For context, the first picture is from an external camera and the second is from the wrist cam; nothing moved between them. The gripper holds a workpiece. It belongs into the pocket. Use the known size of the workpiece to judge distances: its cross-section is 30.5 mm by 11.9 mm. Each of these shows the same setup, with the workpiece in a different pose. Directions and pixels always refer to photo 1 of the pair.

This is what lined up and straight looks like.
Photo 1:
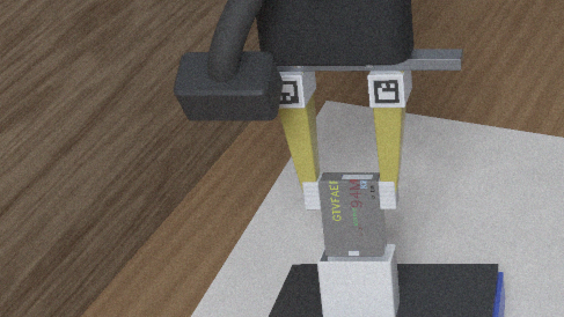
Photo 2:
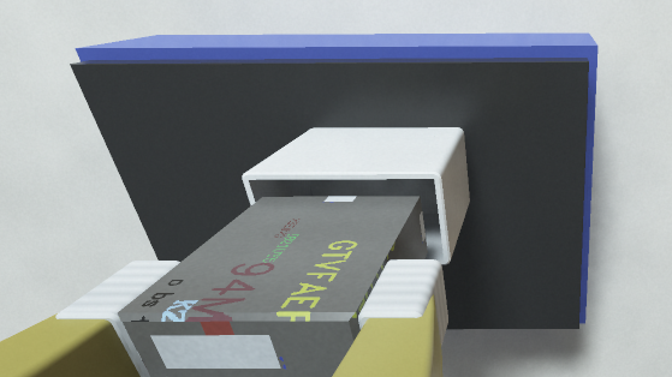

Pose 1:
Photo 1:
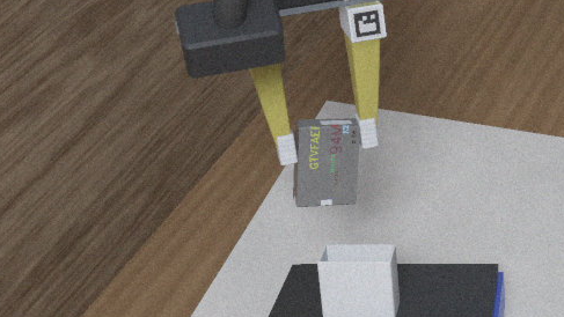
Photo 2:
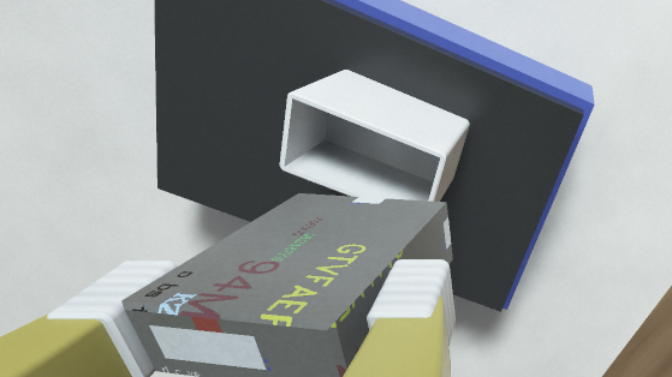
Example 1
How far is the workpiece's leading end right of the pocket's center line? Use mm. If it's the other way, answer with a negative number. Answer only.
-14.0

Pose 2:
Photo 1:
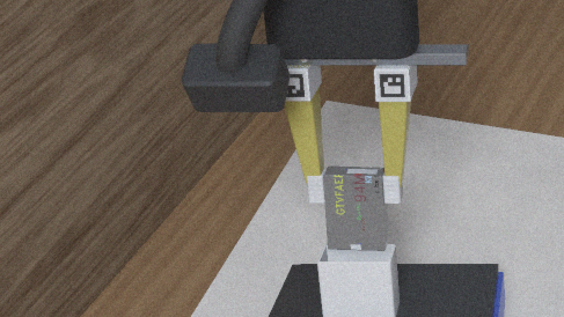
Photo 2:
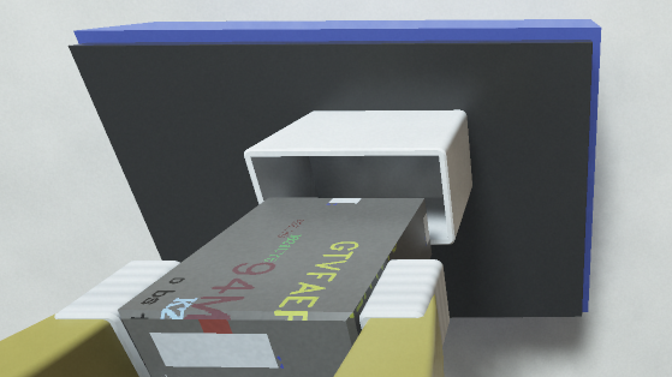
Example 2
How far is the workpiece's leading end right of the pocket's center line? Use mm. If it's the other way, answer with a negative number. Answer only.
1.2

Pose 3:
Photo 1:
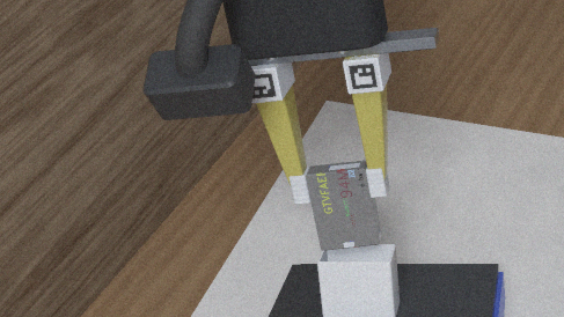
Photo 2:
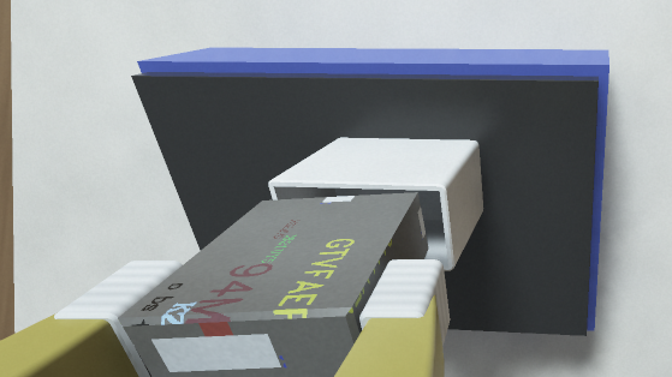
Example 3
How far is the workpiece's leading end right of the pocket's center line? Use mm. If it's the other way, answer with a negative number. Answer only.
-2.1
